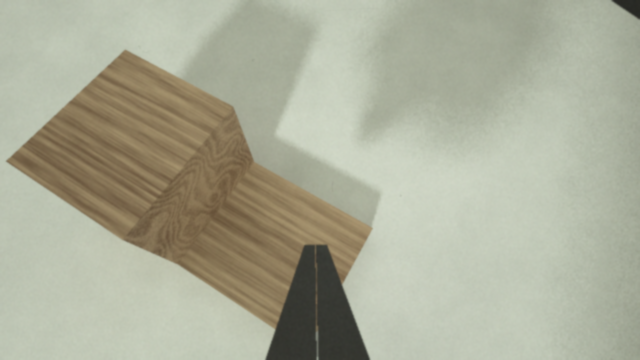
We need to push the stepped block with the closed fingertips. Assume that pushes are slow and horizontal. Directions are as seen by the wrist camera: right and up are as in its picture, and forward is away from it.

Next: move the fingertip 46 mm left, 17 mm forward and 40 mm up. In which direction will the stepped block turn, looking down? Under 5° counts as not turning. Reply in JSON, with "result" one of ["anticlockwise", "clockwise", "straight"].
{"result": "anticlockwise"}

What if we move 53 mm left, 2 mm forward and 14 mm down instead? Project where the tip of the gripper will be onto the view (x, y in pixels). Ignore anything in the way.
(167, 291)

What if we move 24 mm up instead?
(315, 184)

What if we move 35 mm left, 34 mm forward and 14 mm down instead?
(238, 268)
